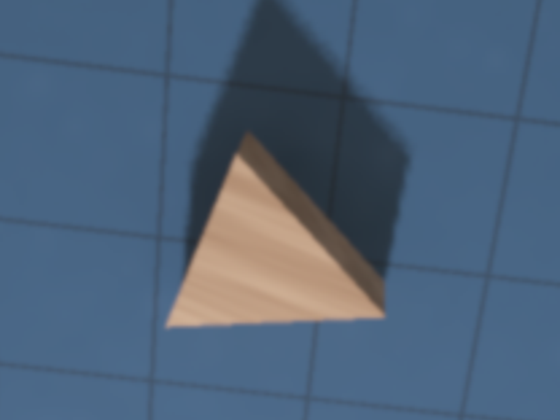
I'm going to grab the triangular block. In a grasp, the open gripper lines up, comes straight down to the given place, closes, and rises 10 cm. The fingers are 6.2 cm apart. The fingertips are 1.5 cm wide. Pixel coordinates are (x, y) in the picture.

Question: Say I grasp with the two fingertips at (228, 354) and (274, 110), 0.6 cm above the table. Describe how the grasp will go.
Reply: It's held firmly, and lifts cleanly.
